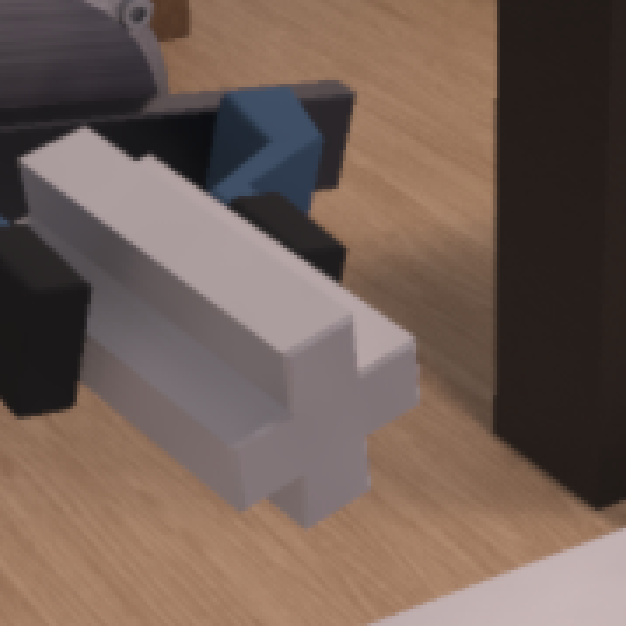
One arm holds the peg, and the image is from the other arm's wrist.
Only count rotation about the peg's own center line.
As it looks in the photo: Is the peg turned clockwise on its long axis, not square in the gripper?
No
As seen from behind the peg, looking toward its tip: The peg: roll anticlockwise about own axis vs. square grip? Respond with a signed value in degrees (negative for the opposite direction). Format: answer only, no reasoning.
-18
